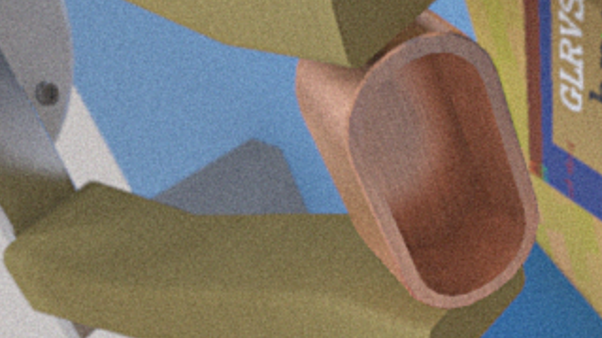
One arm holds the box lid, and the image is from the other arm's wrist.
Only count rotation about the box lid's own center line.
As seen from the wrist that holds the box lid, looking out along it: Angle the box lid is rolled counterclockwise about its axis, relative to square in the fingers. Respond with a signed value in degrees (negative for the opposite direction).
-7
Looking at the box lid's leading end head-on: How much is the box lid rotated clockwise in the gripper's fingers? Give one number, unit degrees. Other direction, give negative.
-7
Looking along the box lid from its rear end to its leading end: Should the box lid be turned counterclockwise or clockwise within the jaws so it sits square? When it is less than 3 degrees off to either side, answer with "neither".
counterclockwise
